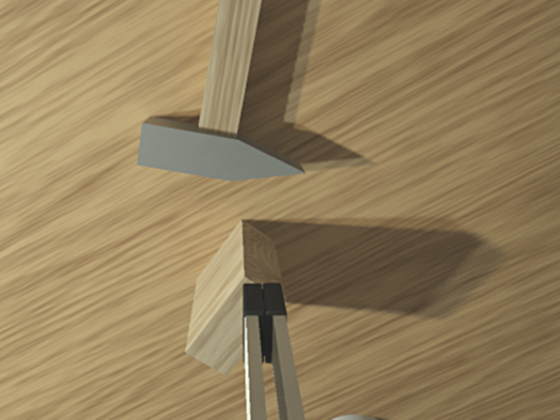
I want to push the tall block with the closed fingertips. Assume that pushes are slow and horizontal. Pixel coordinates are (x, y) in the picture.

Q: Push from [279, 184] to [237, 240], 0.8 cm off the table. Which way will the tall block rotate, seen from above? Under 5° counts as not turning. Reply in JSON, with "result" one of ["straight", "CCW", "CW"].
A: {"result": "CCW"}
